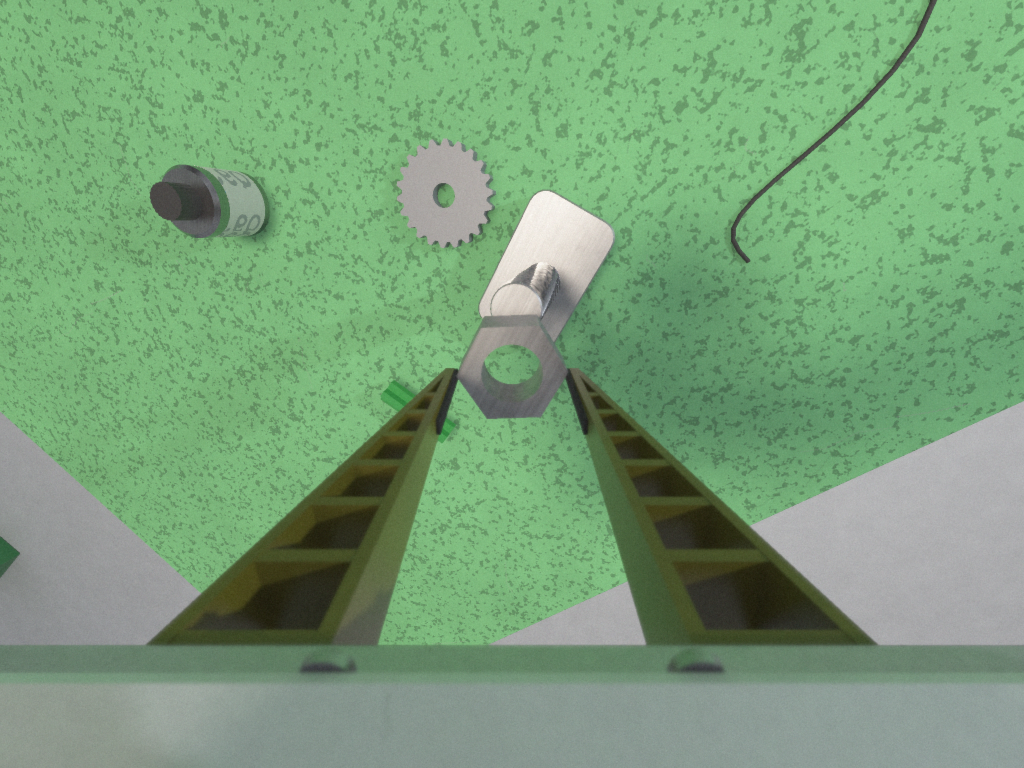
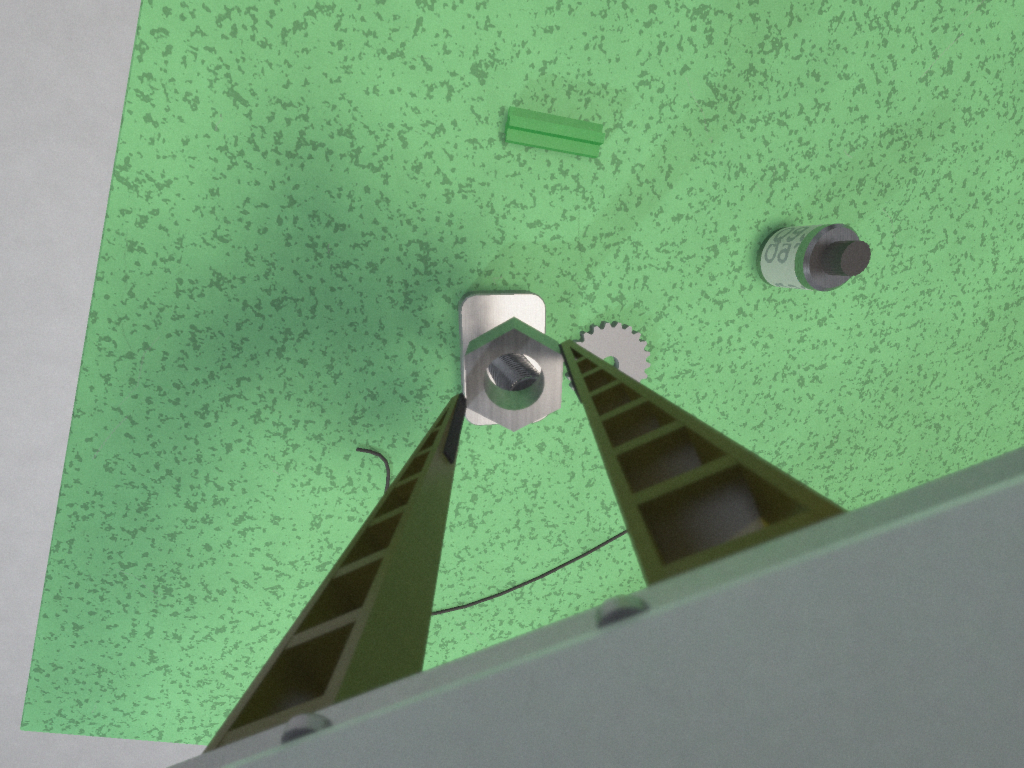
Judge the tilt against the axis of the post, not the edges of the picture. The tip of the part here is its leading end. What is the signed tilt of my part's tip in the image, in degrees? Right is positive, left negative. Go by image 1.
-11°
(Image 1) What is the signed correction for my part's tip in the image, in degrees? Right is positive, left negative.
11°
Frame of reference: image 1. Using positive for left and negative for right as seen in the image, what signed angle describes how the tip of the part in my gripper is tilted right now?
11°
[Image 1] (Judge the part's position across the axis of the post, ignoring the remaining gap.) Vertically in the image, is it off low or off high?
Low
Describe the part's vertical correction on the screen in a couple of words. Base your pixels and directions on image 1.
Move it up
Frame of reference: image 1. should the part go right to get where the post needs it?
yes
